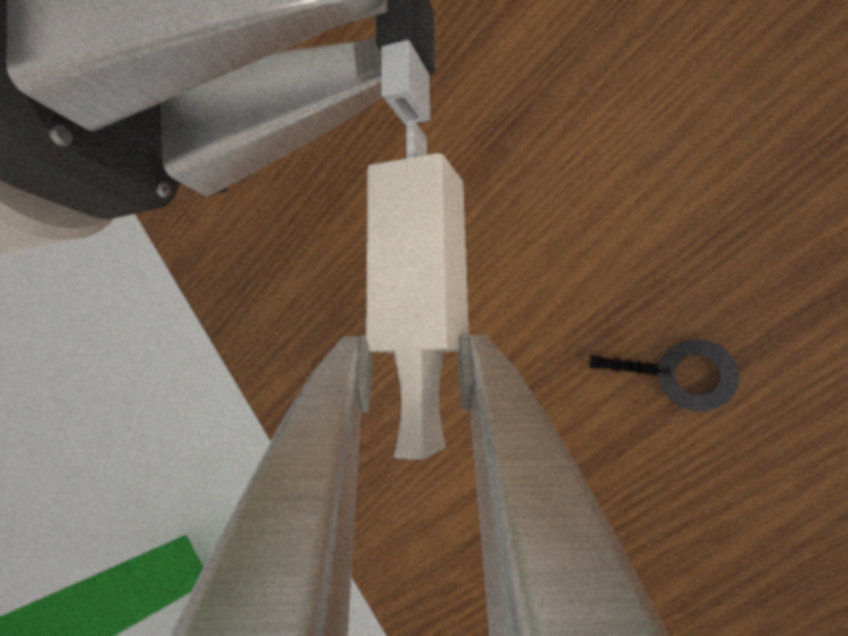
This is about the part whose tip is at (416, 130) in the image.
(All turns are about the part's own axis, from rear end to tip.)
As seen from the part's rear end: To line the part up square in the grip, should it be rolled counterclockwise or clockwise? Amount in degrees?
21 degrees clockwise
